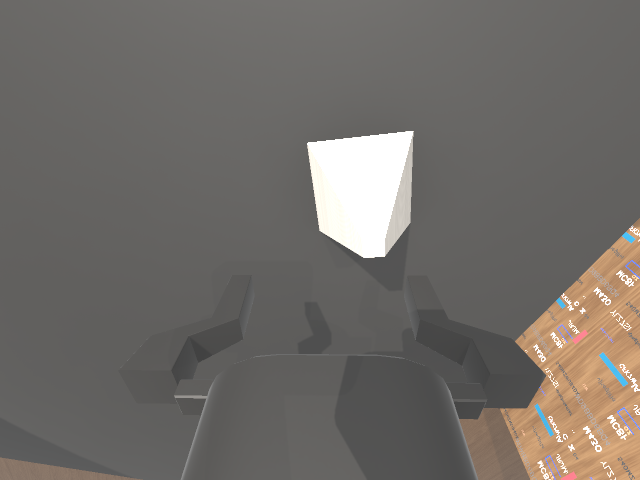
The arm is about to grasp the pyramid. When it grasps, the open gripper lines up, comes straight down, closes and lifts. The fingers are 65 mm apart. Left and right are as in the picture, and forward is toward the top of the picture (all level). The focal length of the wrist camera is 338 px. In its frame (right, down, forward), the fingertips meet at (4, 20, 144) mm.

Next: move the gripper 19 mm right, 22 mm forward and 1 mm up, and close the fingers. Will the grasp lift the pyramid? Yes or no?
No

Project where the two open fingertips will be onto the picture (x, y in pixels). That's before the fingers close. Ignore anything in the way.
(295, 245) and (464, 245)

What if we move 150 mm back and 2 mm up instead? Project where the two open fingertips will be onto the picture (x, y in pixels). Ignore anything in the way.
(277, 456) and (374, 458)

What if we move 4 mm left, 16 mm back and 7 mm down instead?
(251, 302) and (389, 302)

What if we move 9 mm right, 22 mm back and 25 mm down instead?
(283, 284) and (407, 285)

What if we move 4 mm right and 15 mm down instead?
(268, 264) and (408, 264)

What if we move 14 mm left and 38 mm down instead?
(239, 236) and (363, 236)

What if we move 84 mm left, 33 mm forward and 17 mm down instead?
(54, 196) and (207, 195)

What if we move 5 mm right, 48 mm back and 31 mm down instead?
(281, 312) and (393, 313)

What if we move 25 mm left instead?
(195, 284) and (347, 285)
